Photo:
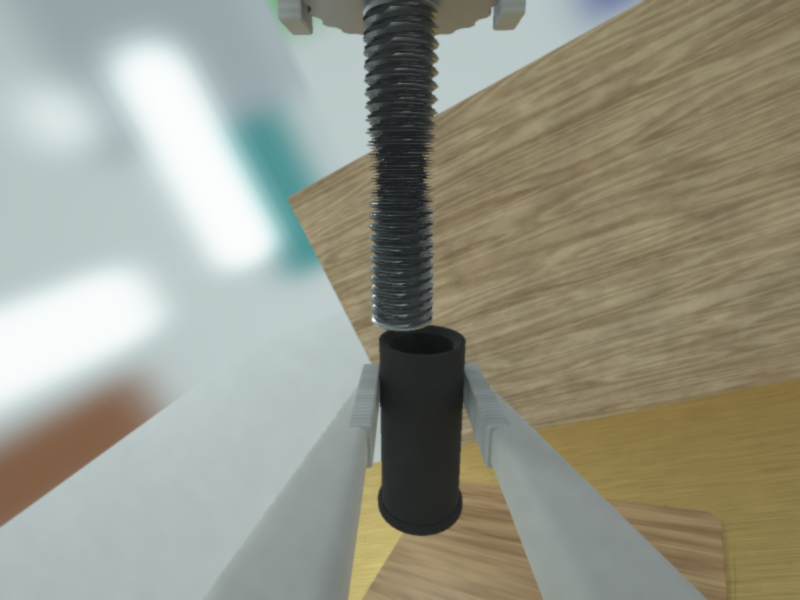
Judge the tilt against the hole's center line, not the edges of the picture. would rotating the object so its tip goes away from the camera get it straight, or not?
no
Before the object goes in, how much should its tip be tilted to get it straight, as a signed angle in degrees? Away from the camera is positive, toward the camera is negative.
-2°
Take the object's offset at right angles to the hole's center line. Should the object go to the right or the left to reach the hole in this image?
The right
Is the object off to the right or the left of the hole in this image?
The left
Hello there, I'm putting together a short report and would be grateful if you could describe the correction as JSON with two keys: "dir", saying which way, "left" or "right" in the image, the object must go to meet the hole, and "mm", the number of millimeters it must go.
{"dir": "right", "mm": 6}
